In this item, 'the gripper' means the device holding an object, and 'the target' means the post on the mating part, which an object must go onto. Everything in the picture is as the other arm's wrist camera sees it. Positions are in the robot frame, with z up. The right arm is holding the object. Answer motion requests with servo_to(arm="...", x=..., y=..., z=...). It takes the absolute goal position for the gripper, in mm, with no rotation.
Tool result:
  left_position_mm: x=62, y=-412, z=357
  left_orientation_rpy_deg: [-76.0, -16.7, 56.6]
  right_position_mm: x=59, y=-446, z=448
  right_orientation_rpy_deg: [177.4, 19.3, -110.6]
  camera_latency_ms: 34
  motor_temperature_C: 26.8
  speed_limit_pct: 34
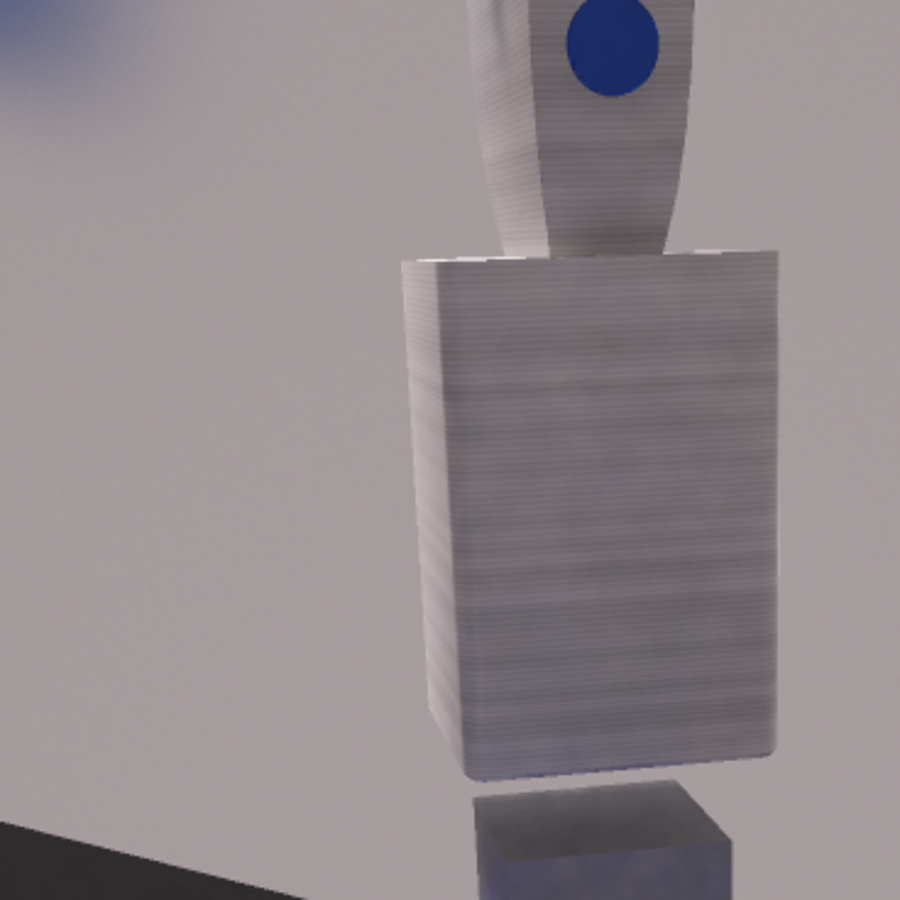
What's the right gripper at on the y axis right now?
-446 mm
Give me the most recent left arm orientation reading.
[-76.0, -16.7, 56.6]
